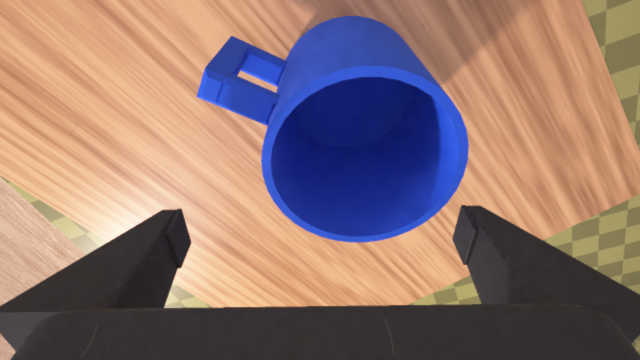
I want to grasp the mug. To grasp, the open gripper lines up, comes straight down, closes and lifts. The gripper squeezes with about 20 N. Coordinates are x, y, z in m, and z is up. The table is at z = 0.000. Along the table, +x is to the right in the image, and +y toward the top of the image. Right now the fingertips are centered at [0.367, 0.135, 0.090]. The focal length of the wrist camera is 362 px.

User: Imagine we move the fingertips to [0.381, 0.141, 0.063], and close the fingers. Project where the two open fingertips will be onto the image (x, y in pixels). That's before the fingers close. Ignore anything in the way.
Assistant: [234, 174] and [470, 171]

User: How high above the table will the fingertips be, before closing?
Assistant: 0.063 m

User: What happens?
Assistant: It's held firmly, and lifts cleanly.
